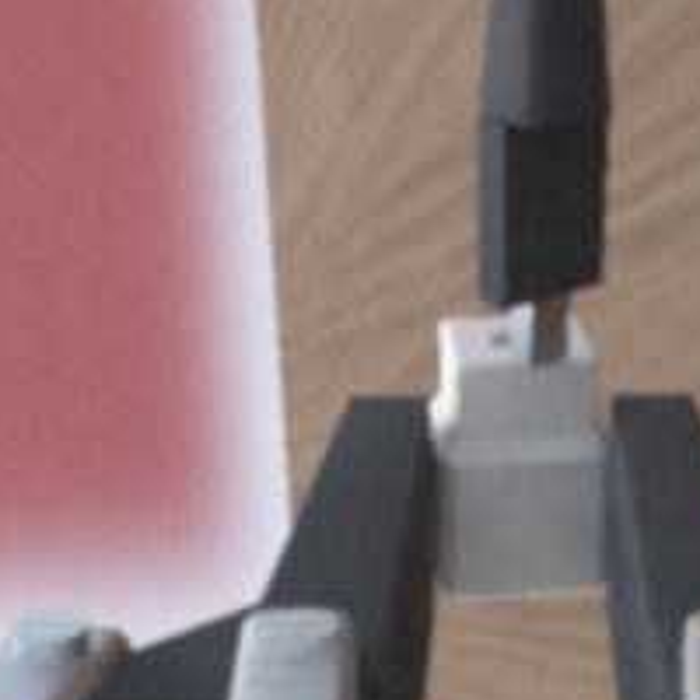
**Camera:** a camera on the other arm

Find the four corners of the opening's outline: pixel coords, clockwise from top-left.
(489, 332), (542, 330), (547, 344), (494, 346)

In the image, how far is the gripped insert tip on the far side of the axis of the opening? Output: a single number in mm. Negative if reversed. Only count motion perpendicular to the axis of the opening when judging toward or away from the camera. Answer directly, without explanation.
-5

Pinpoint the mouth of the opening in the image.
(518, 338)

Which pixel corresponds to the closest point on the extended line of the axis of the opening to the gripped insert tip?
(518, 336)

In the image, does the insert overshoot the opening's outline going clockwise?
No.

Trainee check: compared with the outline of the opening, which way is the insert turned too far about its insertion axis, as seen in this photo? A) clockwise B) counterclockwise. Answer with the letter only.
B

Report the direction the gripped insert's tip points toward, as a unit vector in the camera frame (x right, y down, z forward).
[-0.01, 0.87, 0.50]

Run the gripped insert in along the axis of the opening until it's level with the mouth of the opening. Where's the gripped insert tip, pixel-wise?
(539, 360)

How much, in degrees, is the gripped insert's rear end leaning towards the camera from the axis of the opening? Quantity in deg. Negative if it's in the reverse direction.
0

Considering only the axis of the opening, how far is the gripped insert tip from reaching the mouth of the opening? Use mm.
0 mm

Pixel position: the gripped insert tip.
(539, 358)

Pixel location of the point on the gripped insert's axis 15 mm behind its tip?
(543, 190)
